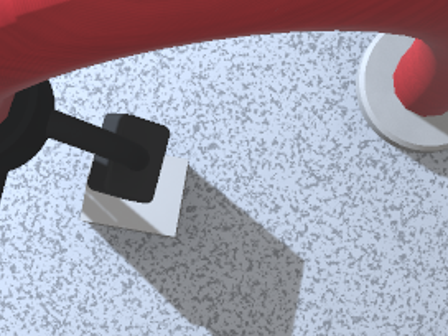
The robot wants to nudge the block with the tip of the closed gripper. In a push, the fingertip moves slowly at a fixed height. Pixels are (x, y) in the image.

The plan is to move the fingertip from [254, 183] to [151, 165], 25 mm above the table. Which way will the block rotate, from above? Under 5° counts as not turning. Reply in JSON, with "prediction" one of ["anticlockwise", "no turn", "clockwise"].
{"prediction": "anticlockwise"}
